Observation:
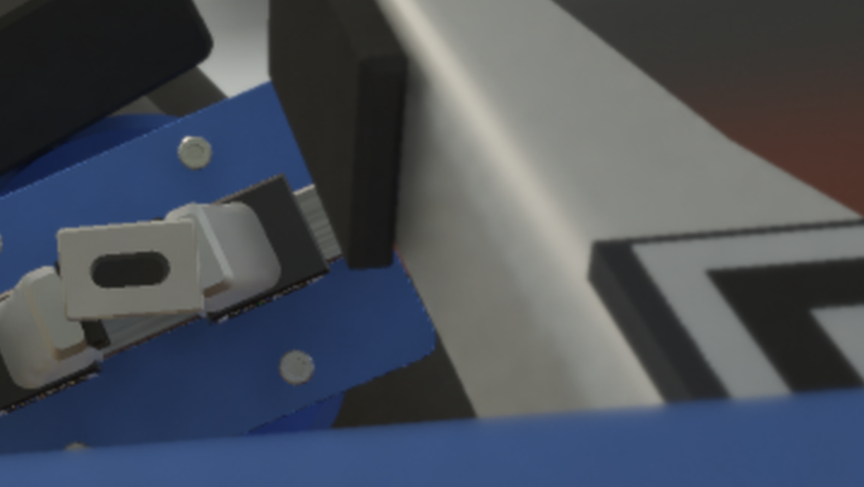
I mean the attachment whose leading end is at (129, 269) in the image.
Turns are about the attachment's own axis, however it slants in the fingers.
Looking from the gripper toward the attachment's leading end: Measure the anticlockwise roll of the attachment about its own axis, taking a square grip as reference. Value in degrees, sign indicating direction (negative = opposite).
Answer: 19

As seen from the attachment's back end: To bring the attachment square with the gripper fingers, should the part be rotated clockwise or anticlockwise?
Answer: Clockwise

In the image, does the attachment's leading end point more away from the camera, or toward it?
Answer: Toward
